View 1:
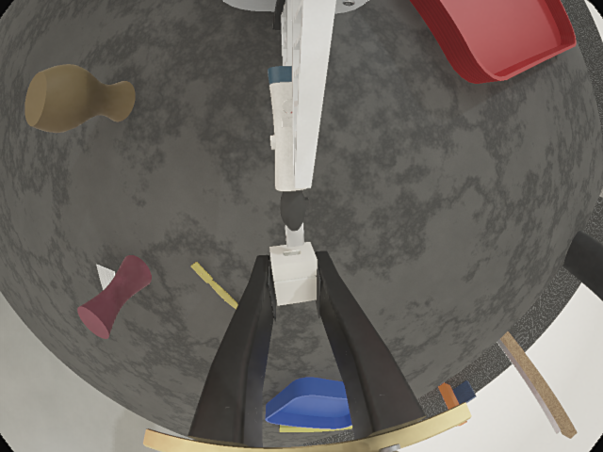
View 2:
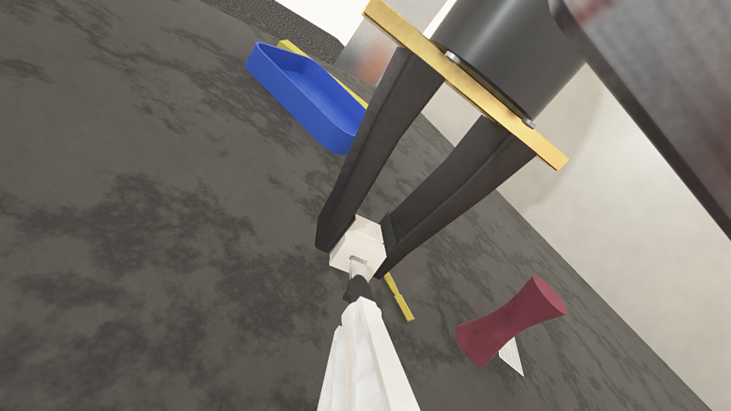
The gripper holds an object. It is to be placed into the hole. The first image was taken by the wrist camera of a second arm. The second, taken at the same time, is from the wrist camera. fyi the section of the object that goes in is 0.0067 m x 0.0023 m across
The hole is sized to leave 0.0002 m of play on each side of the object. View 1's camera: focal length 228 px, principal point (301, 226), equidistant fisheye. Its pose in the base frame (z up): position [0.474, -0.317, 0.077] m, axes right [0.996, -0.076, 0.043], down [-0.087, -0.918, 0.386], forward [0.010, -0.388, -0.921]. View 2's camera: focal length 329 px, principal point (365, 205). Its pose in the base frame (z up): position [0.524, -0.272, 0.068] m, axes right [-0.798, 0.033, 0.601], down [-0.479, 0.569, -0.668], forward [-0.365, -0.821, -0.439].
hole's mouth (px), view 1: (292, 253)
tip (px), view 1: (295, 244)
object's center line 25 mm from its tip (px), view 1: (291, 182)
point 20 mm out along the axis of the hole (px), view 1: (288, 207)
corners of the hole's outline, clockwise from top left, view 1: (283, 252), (300, 250), (301, 253), (283, 256)
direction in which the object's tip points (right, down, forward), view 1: [0.04, 0.88, 0.47]
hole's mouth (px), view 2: (357, 261)
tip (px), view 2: (358, 264)
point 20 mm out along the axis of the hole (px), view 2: (360, 299)
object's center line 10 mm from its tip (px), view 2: (359, 283)
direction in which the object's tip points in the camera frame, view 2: [-0.06, -0.49, 0.87]
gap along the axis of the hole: 5 mm
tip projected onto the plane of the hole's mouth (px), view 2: (357, 256)
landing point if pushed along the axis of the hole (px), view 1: (295, 255)
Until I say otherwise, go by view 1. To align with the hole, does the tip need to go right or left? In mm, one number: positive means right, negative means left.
-1
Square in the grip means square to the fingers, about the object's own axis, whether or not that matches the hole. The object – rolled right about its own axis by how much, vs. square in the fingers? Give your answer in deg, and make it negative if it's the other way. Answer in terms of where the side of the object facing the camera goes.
0
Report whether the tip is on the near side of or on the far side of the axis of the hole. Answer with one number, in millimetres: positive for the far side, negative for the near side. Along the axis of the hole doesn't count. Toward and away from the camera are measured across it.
-2
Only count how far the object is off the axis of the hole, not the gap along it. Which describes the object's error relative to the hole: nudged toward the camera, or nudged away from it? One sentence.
It's nudged toward the camera.
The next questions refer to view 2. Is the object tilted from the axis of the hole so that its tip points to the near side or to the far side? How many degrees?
0°
